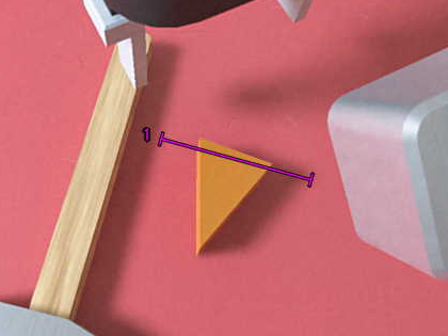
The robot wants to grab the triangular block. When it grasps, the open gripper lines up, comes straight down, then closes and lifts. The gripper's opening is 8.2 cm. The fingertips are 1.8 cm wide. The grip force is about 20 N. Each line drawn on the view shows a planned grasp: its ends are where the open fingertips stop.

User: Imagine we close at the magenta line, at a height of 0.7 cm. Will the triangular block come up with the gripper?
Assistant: Yes.
